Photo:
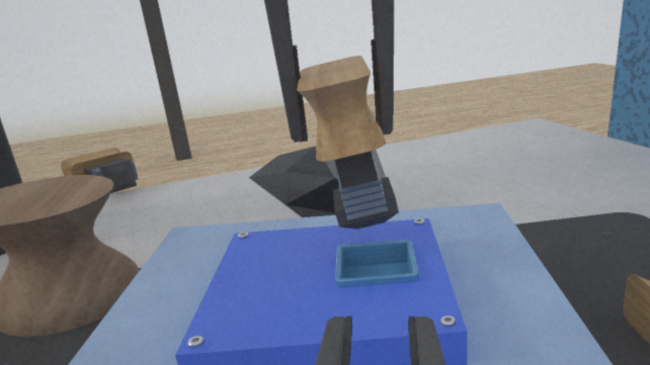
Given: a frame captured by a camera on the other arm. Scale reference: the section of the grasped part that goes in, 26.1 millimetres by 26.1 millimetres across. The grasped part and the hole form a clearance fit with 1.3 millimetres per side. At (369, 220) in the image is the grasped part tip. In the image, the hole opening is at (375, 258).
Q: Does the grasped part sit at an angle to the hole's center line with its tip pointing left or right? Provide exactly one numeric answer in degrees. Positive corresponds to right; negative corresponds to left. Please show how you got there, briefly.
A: Tip at (369, 220)
50 mm back along its center line: (342, 112)
If it were straight, that would be at (360, 108)
The difference has a component of 18.4 px left
At about 2.45 px/mm, that's 18.4 / 2.45 = 7.5 mm
Its rear end leans asin(7.5 / 50) = 9° that way, so its tip points right
Final answer: 9

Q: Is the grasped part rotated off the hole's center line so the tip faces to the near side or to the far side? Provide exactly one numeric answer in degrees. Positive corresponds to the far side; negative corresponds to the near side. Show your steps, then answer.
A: If it were straight, the grasped part would be seen about 67° from end-on
It's seen about 66° from end-on
Its rear end leans 67 - 66 = 1° to the near side, so its tip points to the far side
Final answer: 1

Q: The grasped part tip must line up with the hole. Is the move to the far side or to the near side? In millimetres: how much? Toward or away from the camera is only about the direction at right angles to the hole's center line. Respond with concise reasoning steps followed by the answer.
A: Tip at (369, 220), hole at (375, 258)
Gap along the axis ≈ 7.4 mm
Pushed straight in, it lands at (370, 235)
Its miss has a component of 23.3 px to the far side
Scale that way ≈ 1.0 px/mm
Offset = 23.3 / 1.0 = 23.3 mm
Final answer: 23.3 mm to the near side

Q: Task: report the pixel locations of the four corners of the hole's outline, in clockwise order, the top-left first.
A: (341, 246), (406, 241), (413, 272), (340, 278)

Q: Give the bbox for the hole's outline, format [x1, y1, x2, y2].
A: [340, 241, 413, 278]

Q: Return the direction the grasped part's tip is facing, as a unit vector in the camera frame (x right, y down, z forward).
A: [0.21, 0.87, 0.44]
